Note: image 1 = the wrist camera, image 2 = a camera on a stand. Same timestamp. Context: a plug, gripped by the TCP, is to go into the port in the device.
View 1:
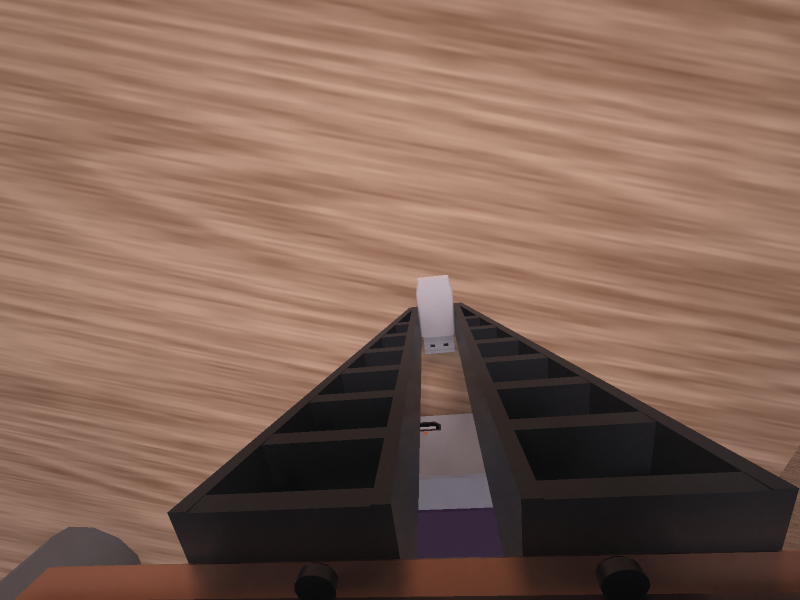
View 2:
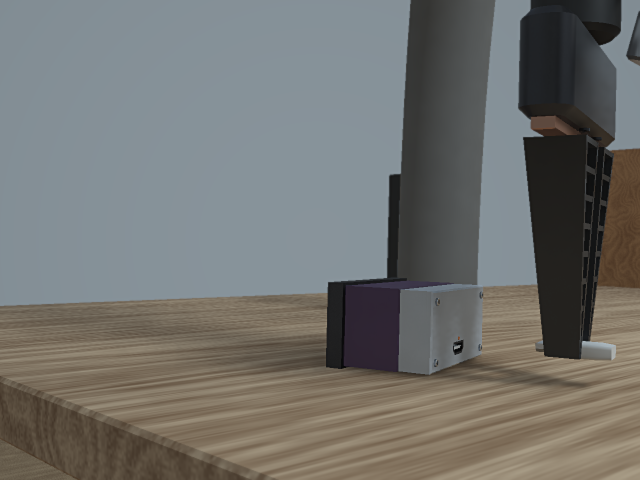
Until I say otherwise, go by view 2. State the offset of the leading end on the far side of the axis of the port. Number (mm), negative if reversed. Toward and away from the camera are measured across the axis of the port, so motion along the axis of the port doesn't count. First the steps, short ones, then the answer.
View 2: leading end at [538, 346], port at [458, 347]
View 1: leading end at [439, 351], port at [425, 426]
Let g be the gap along the axis, d the offset away from view 2's camera, and s the offset downward in view 2
s ≈ -4.6 mm
In view 2 it looks 40.2 mm out along the axis: 0.95 g + 0.32 d = 40.2
In view 1 it looks 11.2 mm across the axis (right is positive): -0.98 d + 0.22 s = 11.2
Solving: g = 46.5 mm, d = -12.5 mm
Final answer: -12.5

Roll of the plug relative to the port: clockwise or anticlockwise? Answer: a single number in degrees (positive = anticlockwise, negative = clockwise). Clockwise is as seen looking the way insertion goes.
0
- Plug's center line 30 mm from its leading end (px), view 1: [434, 291]
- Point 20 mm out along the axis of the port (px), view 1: [421, 394]
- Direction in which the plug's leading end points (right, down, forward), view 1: [0.12, 0.96, 0.26]
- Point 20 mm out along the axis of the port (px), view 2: [493, 350]
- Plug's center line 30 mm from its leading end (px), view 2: [600, 351]
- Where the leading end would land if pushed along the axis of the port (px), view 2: [451, 338]
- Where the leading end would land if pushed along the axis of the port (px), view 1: [448, 433]
